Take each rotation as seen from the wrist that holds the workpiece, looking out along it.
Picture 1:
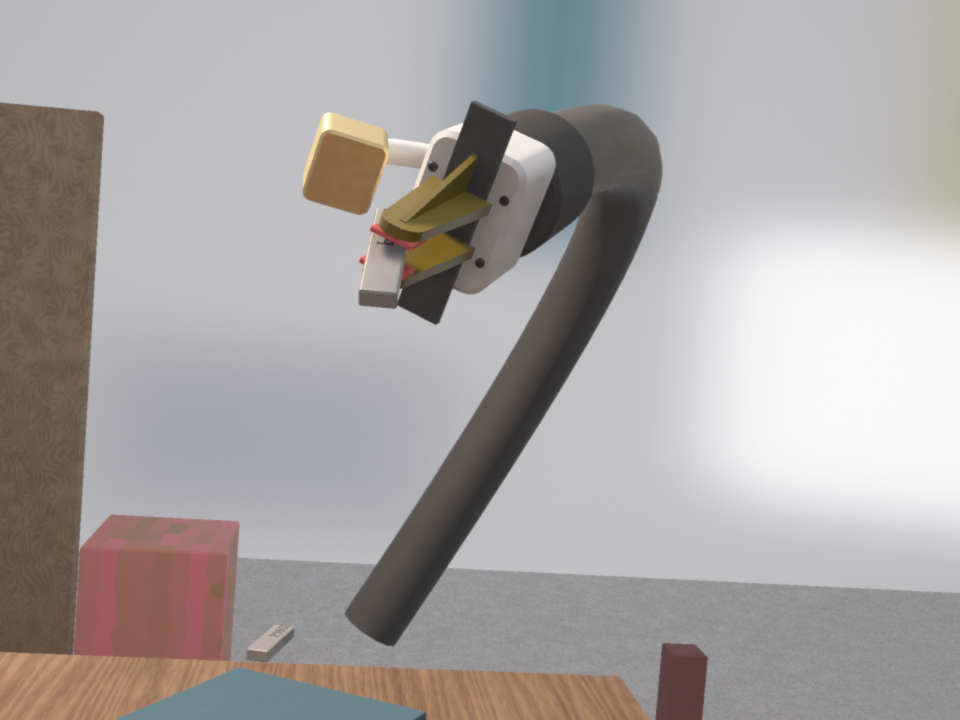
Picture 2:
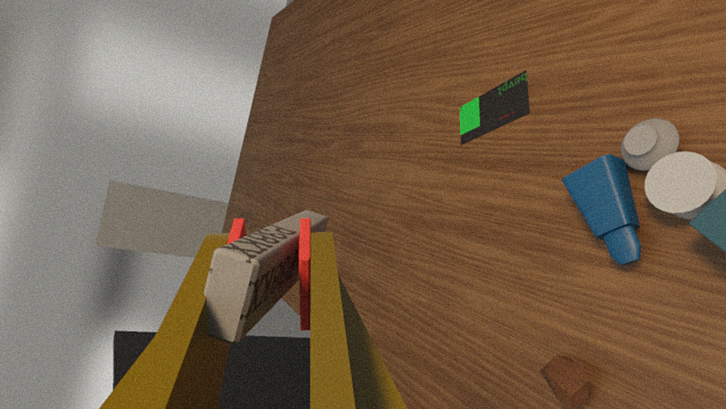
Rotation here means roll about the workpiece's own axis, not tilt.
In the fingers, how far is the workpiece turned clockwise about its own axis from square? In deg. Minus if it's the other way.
+16
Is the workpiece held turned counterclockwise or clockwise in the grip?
clockwise
